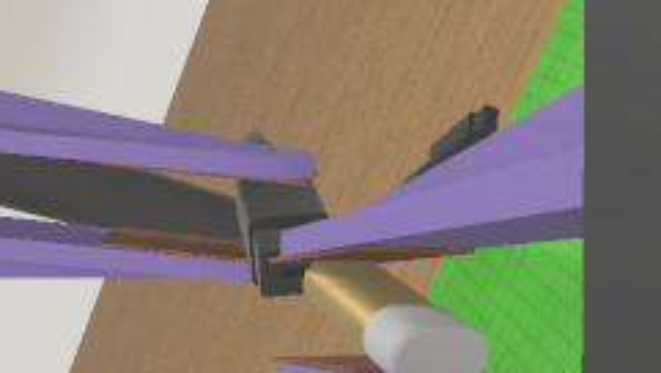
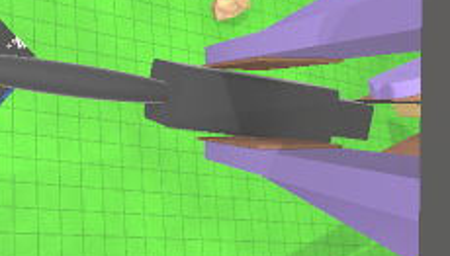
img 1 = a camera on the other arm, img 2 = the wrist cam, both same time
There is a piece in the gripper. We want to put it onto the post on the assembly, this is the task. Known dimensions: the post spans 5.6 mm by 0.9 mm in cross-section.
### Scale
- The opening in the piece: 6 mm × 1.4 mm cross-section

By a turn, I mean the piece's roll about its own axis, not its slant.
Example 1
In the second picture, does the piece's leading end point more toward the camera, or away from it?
Away

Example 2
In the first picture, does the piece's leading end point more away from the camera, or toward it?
Toward

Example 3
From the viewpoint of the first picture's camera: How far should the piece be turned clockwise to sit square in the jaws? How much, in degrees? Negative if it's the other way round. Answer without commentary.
8.9
